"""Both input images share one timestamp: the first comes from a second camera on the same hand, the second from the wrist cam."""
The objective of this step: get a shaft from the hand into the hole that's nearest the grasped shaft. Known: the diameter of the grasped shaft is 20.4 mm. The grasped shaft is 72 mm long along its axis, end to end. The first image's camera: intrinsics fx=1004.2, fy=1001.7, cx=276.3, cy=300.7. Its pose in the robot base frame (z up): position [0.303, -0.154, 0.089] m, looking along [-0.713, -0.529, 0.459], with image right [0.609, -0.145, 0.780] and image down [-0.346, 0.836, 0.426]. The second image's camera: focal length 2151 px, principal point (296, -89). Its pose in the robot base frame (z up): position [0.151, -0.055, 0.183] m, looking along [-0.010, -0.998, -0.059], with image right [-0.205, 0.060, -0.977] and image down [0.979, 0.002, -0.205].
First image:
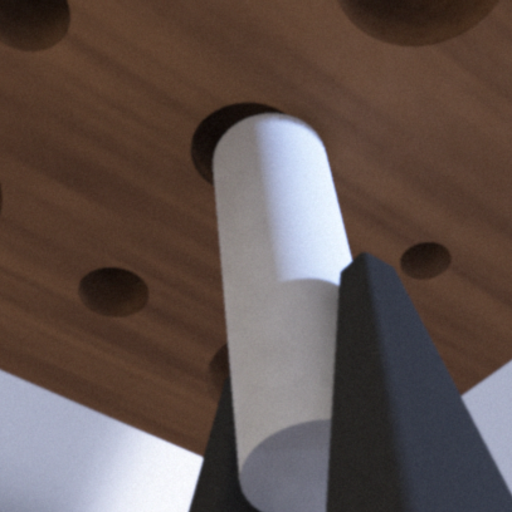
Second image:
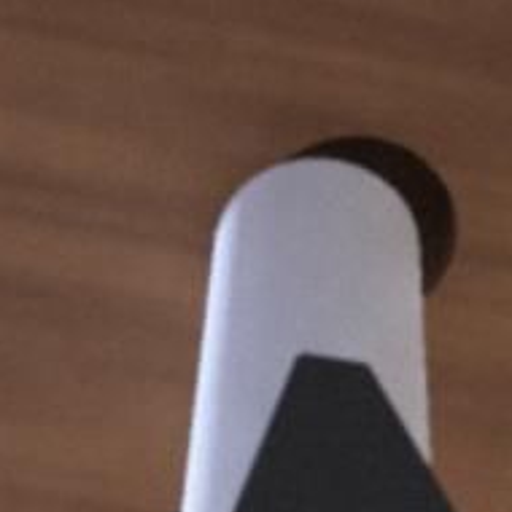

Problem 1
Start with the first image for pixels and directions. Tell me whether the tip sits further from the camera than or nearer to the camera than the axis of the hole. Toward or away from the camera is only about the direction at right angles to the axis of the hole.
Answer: further
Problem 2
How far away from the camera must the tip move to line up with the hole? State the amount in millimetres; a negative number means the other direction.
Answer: -1
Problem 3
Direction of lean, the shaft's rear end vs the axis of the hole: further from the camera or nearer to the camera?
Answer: nearer
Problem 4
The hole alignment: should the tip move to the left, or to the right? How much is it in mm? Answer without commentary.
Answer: left, 4 mm
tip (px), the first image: (269, 162)
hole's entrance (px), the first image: (247, 150)
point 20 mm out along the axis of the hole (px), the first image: (249, 221)
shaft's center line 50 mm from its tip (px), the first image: (300, 353)
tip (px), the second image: (317, 248)
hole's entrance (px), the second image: (355, 230)
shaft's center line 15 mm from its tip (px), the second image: (314, 329)
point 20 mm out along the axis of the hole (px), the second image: (360, 320)
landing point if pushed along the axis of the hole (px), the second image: (317, 238)
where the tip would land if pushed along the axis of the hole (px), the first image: (269, 154)
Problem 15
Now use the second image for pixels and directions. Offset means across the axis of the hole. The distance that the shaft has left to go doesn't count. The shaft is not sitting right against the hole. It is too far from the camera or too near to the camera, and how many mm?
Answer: Too far from the camera, by 1 mm.
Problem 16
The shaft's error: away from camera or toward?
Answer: Away from the camera.
